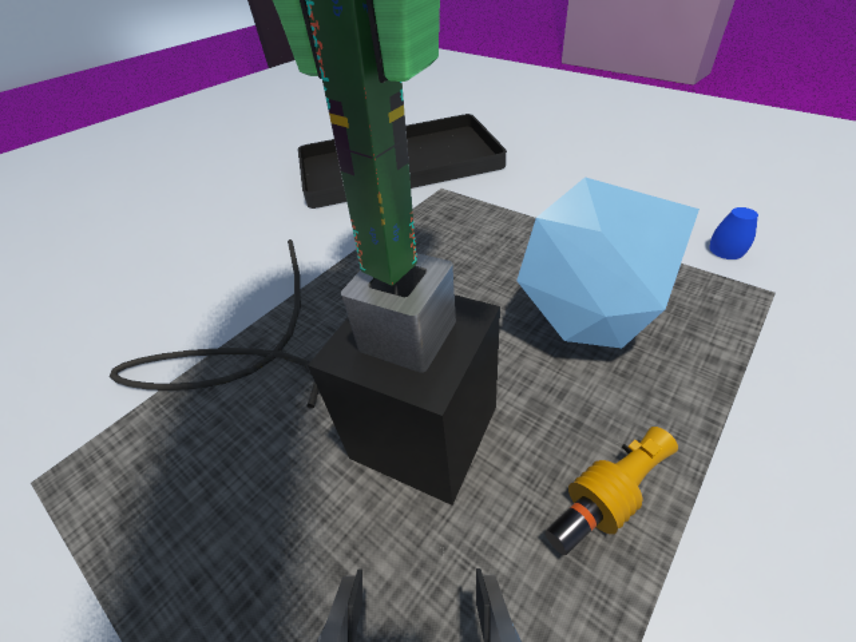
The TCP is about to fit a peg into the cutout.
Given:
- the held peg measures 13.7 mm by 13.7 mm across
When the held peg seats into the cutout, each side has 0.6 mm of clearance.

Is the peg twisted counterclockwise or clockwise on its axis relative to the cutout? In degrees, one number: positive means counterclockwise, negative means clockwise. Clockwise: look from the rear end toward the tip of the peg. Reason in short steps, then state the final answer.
Across its tip, its midline runs from (375, 262) to (403, 275)
Matched to the cutout, that would run from (373, 264) to (405, 273)
So it's rolled about 9° clockwise
=> -9
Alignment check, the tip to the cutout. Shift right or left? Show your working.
Tip at (389, 268), cutout at (397, 277)
Gap along the axis ≈ 2.7 mm
Pushed straight in, it lands at (390, 275)
Its miss has a component of 6.7 px left
Scale that way ≈ 3.0 px/mm
Offset = 6.7 / 3.0 = 2.2 mm
=> Right
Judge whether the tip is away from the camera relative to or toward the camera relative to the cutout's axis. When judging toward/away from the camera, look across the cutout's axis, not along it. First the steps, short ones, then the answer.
Tip at (389, 268), cutout at (397, 277)
Gap along the axis ≈ 2.7 mm
Pushed straight in, it lands at (390, 275)
Its miss has a component of 3.7 px away from the camera
Scale that way ≈ 1.88 px/mm
Offset = 3.7 / 1.88 = 2.0 mm
=> Away
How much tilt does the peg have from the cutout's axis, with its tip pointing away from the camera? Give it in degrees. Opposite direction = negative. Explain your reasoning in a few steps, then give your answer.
If it were straight, the peg would be seen about 52° from end-on
It's seen about 51° from end-on
Its rear end leans 52 - 51 = 1° toward the camera, so its tip points away from the camera
=> 1
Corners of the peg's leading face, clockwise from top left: (363, 272), (386, 253), (414, 265), (392, 285)
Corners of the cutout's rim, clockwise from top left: (389, 260), (427, 269), (406, 297), (367, 286)
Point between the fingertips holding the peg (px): (368, 69)
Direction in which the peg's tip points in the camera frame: [0.05, 0.69, 0.72]
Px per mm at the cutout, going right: 3.0
